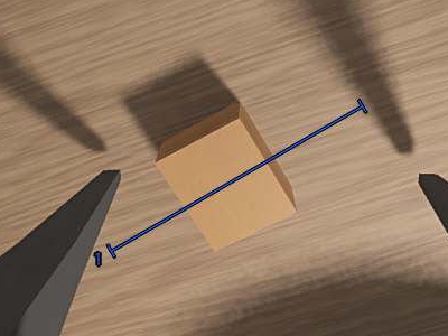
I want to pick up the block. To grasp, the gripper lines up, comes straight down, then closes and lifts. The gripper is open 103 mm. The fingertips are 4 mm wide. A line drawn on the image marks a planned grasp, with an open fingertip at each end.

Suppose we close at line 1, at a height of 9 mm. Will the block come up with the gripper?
Yes.
